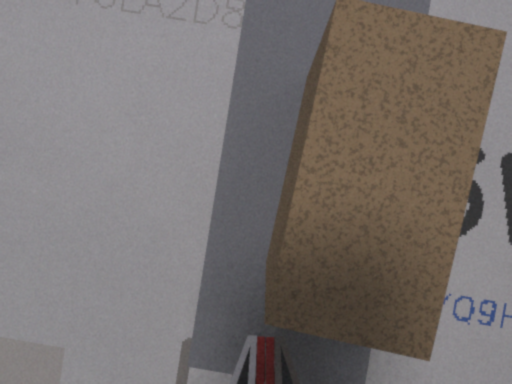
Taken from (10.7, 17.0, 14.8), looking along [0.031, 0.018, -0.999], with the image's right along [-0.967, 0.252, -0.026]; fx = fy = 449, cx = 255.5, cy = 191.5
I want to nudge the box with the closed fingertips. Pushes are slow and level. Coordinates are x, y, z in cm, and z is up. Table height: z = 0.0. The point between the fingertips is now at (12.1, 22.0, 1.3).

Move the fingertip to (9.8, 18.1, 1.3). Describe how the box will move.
It slides, and turns clockwise by about 5° (seen from above).

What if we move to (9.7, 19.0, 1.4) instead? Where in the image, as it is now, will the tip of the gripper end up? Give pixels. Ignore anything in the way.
(318, 235)
